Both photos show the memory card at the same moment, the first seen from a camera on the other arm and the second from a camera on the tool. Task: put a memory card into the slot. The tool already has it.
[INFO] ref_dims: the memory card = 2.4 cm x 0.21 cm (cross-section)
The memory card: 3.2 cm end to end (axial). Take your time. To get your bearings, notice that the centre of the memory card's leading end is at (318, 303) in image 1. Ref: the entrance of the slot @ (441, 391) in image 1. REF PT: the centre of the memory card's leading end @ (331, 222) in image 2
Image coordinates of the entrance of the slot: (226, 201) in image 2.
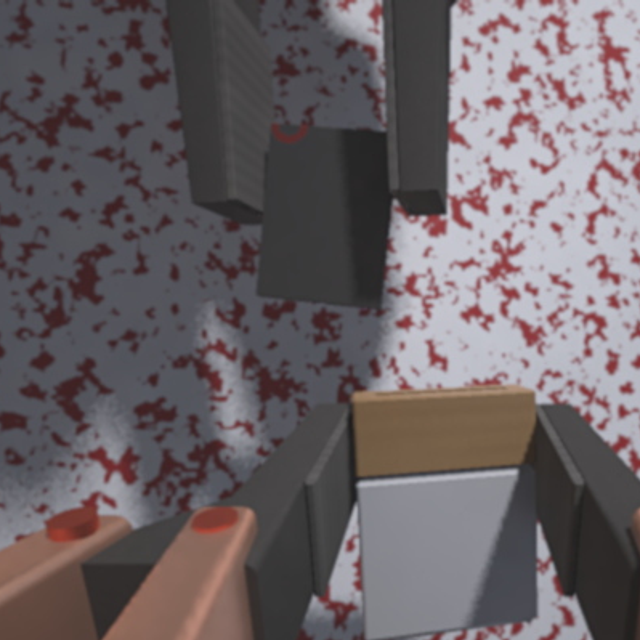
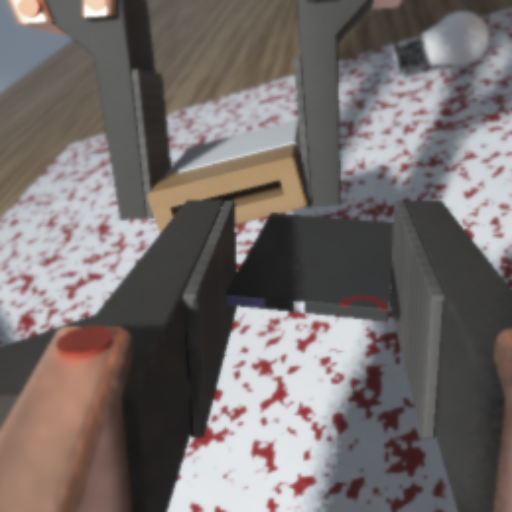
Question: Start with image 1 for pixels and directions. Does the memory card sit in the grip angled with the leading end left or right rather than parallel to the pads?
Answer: Left

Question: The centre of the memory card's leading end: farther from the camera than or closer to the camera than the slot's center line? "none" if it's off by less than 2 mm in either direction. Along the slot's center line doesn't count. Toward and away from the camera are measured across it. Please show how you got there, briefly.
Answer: Image 1: leading end at (318, 303), slot at (441, 391)
Image 2: leading end at (331, 222), slot at (226, 201)
Let g be the gap along the axis, d the offset away from image 1's camera, and s the offset to the right in image 1
s ≈ -22.6 mm
In image 1 it looks 17.4 mm out along the axis: 0.99 g + 0.12 d + 0.01 s = 17.4
In image 2 it looks -4.2 mm out along the axis: 0.34 g + 0.76 d + 0.56 s = -4.2
Solving: g = 17.4 mm, d = 3.3 mm
Answer: Farther

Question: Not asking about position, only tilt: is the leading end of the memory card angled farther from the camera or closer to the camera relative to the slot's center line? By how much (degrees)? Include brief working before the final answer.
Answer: If it were straight, the memory card would be seen about 93° from end-on
It's seen about 93° from end-on
Its tail end leans 93 - 93 = 0°
Answer: 0°

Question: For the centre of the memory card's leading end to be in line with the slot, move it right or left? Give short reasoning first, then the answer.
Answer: Leading end at (318, 303), slot at (441, 391)
Gap along the axis ≈ 17.4 mm
Pushed straight in, it lands at (323, 394)
Its miss has a component of 118.1 px left
Scale that way ≈ 5.23 px/mm
Offset = 118.1 / 5.23 = 22.6 mm
Answer: Right

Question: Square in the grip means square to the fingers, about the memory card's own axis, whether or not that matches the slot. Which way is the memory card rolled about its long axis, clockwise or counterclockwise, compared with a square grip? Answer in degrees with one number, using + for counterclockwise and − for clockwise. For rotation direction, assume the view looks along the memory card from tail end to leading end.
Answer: -1

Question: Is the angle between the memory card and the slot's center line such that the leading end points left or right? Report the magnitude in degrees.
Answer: 9° left

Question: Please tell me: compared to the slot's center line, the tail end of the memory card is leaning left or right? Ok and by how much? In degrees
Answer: 9° right

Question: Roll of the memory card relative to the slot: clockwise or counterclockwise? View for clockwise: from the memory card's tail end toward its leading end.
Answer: Clockwise

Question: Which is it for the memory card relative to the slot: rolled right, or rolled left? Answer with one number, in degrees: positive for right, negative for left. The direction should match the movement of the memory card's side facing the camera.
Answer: -17

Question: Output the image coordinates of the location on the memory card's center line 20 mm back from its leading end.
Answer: (328, 195)

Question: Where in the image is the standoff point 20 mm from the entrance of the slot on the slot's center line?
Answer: (438, 285)

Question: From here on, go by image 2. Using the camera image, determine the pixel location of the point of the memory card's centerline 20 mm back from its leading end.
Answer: (317, 269)

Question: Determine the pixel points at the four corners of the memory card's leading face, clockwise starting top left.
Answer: (270, 212), (394, 222), (393, 232), (270, 222)

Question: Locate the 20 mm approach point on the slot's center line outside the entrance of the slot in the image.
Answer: (212, 234)

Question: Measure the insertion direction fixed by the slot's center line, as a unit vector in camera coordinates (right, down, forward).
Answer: [0.00, -0.28, 0.96]

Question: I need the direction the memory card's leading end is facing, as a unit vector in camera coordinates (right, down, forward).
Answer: [0.14, -0.32, 0.94]

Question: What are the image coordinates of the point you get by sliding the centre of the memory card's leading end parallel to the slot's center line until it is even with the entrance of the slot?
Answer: (329, 194)

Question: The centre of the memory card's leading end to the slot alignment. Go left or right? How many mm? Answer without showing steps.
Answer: 22.0 mm left

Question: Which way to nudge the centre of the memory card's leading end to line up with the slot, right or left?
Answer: Left

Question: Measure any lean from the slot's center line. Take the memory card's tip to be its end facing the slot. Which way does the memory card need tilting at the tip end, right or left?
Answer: Left

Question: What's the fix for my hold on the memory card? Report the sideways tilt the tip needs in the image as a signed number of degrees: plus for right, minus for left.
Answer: -8°

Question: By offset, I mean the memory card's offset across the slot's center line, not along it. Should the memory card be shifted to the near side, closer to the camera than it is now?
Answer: No
